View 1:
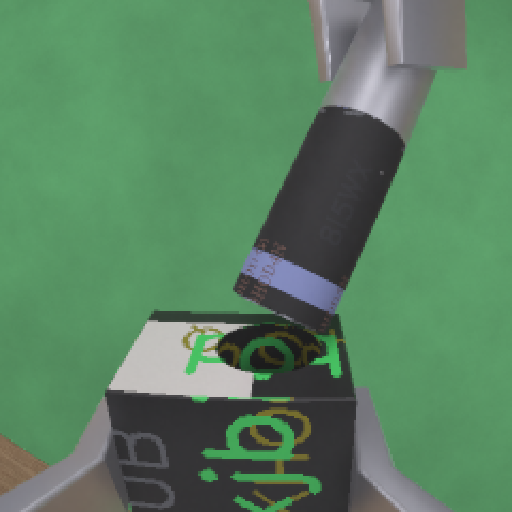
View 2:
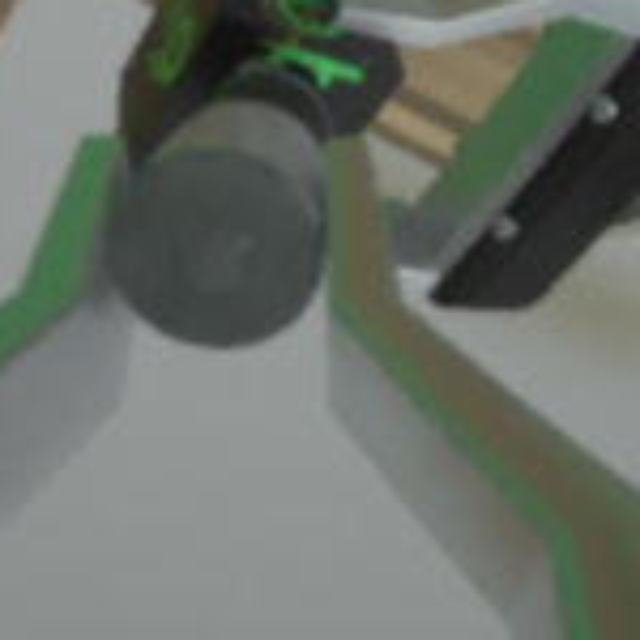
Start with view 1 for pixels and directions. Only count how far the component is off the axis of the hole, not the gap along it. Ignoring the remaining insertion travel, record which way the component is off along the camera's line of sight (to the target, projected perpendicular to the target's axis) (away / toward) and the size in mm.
Away, 1 mm
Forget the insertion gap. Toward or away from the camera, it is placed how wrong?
Too far away from the camera
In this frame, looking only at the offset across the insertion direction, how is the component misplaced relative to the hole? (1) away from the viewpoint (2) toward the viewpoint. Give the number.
1
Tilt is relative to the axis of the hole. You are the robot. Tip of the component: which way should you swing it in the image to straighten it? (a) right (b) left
a
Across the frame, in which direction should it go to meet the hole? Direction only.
left
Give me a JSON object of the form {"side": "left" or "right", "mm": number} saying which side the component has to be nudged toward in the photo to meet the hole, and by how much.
{"side": "left", "mm": 2}
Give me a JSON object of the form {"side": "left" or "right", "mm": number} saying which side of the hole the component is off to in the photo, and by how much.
{"side": "right", "mm": 2}
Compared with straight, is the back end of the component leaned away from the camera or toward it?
Away from the camera
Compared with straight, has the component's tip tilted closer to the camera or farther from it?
Closer to the camera.
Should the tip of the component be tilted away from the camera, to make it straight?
Yes
